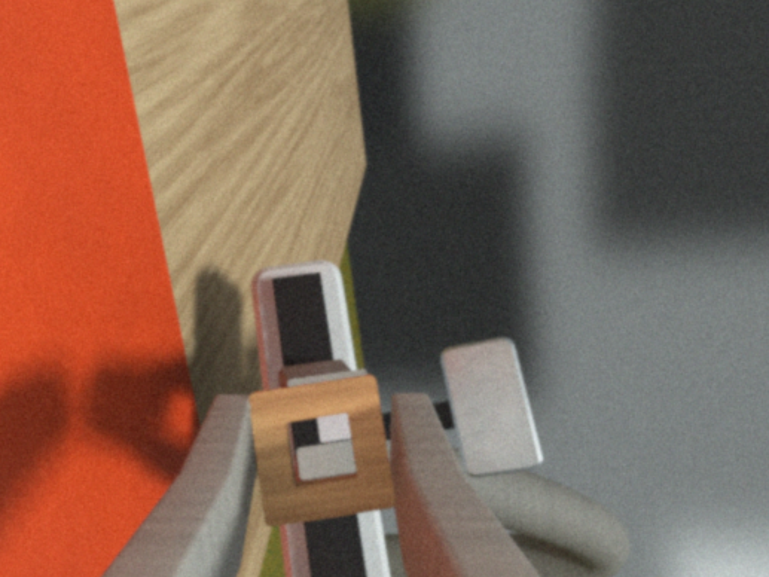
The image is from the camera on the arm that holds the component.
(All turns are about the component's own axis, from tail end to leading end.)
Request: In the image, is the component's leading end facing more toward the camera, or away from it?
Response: away
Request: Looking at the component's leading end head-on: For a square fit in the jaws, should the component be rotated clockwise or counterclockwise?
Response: counterclockwise
